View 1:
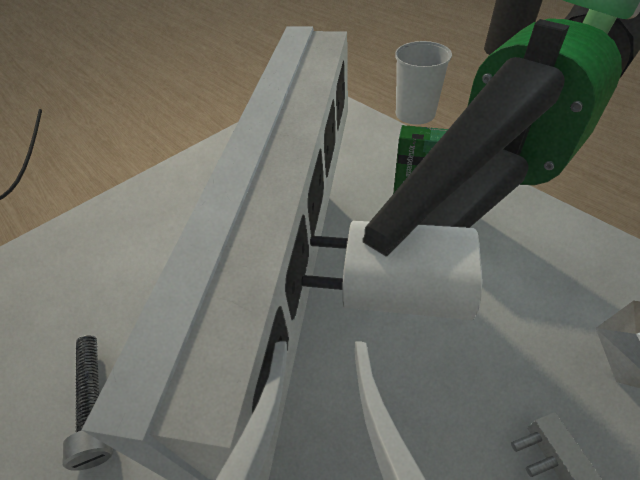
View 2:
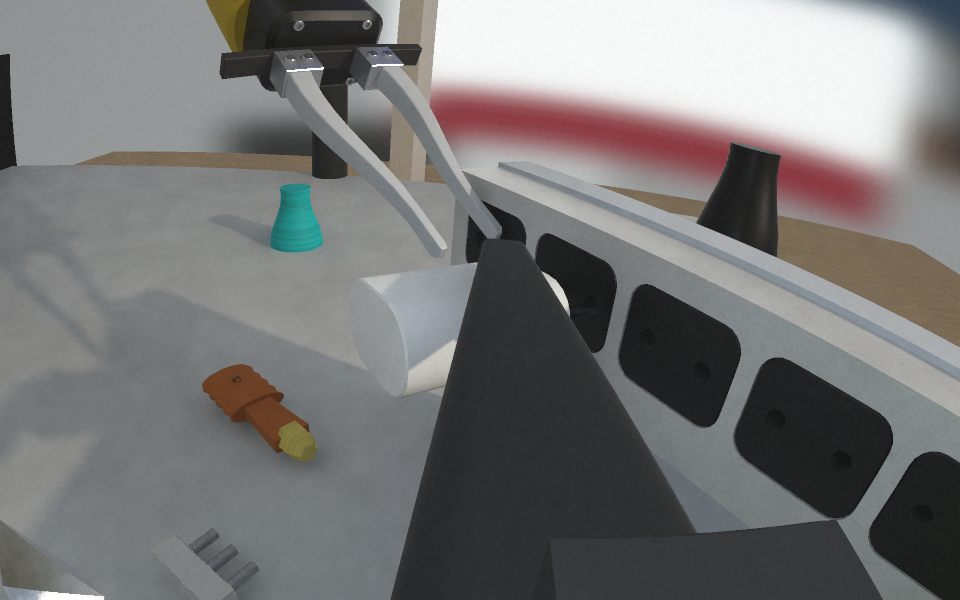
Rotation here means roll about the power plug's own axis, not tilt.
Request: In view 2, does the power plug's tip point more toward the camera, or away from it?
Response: Away

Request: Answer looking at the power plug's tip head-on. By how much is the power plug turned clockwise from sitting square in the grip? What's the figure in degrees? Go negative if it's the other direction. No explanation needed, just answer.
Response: 4
